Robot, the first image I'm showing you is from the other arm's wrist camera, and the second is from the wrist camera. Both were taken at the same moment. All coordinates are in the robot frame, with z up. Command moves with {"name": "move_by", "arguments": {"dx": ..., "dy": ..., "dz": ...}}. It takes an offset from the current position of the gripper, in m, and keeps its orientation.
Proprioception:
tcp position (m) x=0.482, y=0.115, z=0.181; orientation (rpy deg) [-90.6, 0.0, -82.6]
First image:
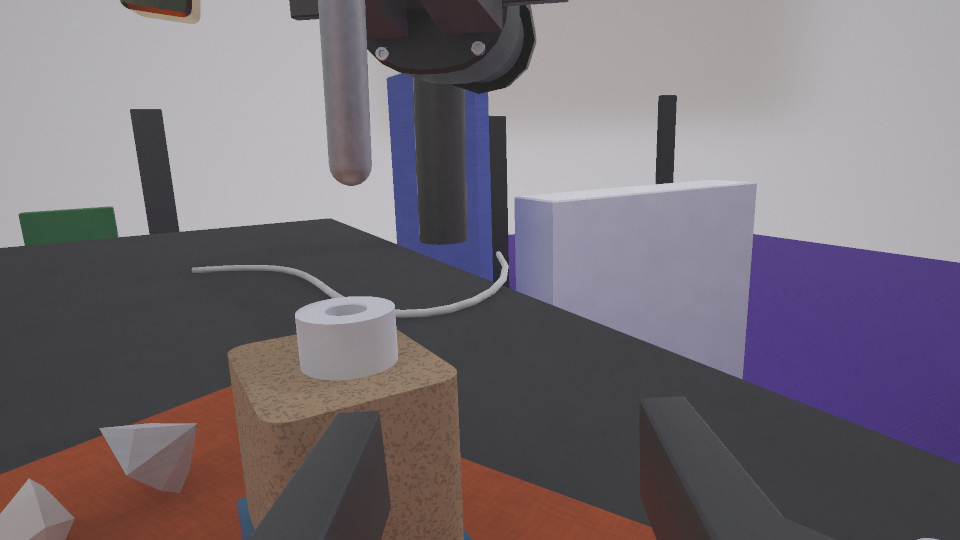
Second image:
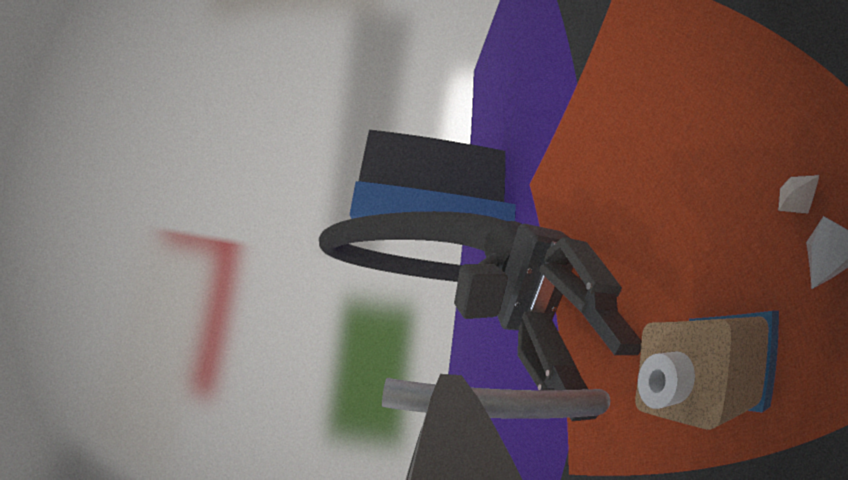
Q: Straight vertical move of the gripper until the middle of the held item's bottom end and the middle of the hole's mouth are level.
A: {"name": "move_by", "arguments": {"dx": 0.000, "dy": 0.000, "dz": -0.030}}
